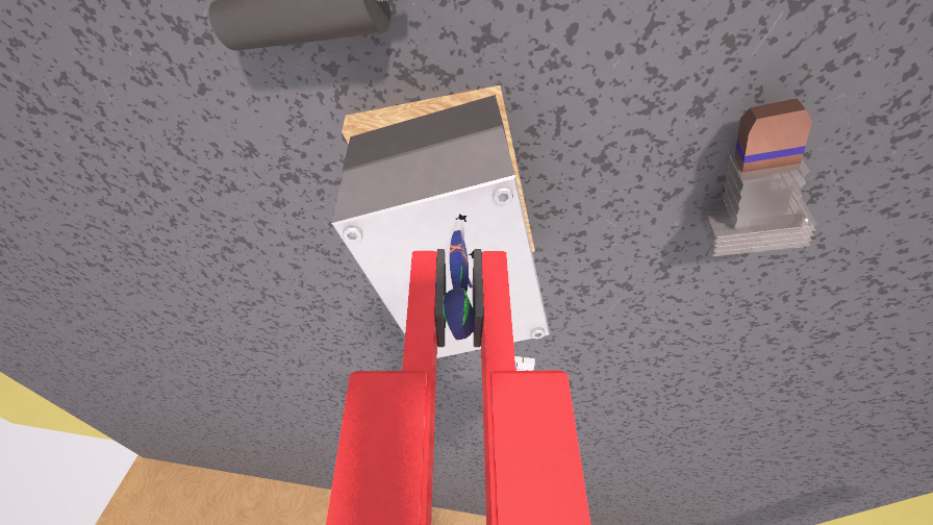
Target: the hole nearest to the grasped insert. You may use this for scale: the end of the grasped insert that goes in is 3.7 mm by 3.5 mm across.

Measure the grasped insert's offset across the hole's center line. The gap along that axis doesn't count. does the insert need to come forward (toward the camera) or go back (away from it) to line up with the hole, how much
back, 4.0 mm
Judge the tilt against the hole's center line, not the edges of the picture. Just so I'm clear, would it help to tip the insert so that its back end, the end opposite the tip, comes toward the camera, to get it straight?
No
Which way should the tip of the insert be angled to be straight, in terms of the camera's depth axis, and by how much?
Toward the camera, 2°
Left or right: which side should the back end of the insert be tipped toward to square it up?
Right
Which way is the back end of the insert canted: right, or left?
It's canted left.
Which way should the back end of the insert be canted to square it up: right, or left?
It should be canted right.
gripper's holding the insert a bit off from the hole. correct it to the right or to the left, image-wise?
to the right
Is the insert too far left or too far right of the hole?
left
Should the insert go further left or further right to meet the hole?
right
